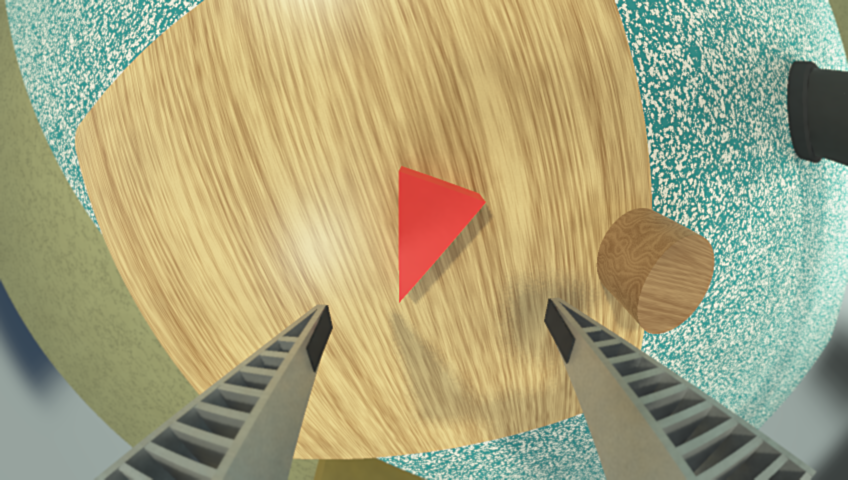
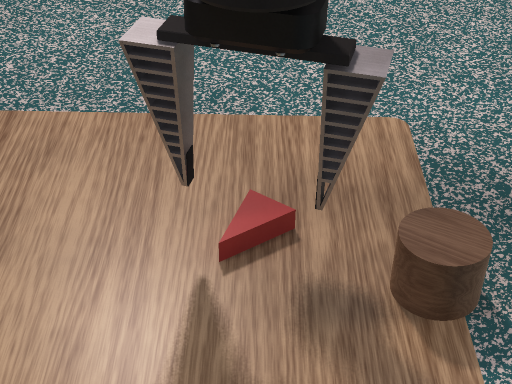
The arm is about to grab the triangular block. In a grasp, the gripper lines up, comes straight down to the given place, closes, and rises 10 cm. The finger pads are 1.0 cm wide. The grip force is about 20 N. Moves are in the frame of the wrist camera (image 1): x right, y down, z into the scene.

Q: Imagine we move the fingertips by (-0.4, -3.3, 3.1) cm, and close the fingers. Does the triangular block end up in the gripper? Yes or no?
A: Yes

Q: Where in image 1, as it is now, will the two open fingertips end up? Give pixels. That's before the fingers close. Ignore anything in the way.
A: (340, 227) and (512, 223)

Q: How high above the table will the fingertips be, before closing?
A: 0.6 cm

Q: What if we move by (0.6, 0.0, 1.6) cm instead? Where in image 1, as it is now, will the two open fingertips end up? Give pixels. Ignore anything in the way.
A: (355, 307) and (544, 301)

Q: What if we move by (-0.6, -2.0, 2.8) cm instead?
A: (335, 255) and (511, 251)

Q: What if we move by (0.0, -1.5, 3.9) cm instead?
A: (354, 265) and (516, 261)
